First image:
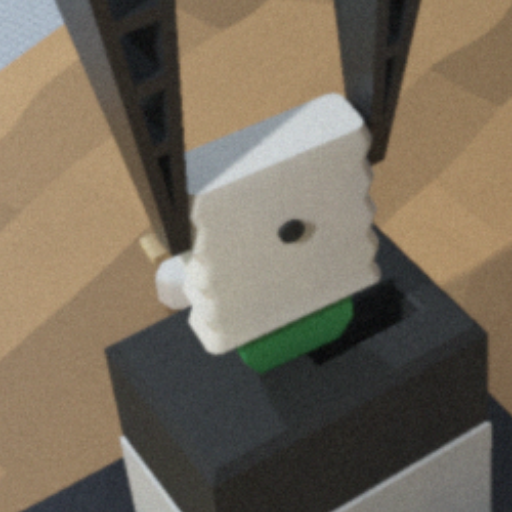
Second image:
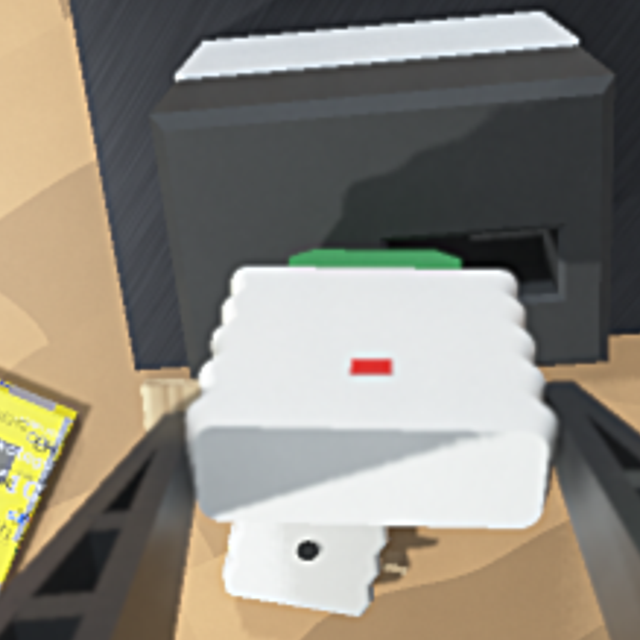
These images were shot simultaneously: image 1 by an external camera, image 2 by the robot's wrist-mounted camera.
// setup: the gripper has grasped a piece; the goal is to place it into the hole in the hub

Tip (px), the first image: x=292, y=344
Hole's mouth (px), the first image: x=356, y=320
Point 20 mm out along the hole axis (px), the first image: x=351, y=246
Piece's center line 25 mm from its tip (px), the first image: x=281, y=254
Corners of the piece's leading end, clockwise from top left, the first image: x=245, y=352, x=323, y=316, x=339, y=336, x=260, y=373
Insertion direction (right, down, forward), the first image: [0.02, 0.76, 0.65]
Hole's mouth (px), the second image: x=473, y=269
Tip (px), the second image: x=374, y=271
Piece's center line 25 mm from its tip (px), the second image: x=372, y=350
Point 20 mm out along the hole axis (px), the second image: x=490, y=326
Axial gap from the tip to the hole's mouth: 1.1 mm
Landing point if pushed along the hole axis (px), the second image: x=374, y=269
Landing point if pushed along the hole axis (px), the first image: x=293, y=348
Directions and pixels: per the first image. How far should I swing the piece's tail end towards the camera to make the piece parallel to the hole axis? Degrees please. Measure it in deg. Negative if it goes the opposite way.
-2
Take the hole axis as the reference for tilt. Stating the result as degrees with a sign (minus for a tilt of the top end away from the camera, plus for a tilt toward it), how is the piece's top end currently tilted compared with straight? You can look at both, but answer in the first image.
+2°
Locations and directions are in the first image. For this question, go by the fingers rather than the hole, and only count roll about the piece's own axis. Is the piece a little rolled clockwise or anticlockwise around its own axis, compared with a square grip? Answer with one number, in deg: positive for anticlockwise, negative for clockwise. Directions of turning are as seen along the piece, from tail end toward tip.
-5
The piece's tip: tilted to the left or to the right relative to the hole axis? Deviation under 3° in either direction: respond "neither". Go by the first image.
neither
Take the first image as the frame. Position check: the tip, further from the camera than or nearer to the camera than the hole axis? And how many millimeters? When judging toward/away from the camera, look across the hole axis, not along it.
Nearer, 5.8 mm
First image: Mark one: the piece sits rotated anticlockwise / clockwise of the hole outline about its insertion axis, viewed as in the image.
clockwise
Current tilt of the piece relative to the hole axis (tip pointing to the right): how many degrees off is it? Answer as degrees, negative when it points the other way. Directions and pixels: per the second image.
2
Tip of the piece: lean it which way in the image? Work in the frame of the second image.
Left
